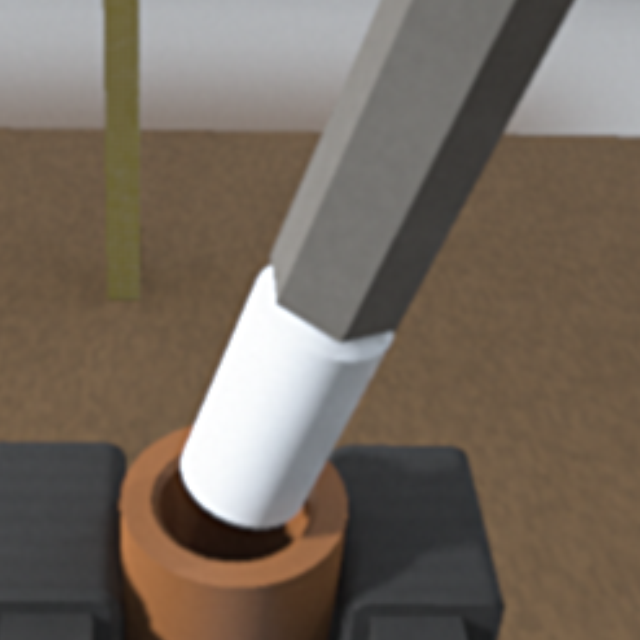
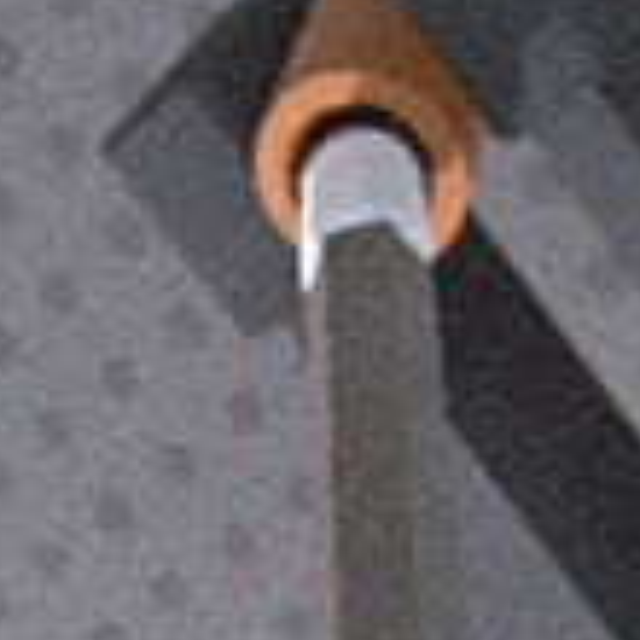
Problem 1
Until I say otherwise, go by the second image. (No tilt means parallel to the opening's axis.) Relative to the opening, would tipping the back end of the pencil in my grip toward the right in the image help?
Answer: No

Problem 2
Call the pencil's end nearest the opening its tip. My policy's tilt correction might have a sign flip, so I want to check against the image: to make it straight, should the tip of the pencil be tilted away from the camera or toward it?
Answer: The tip should be tilted toward the camera.

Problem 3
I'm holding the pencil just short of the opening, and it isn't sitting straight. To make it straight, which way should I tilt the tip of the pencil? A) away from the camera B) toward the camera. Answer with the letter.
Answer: B
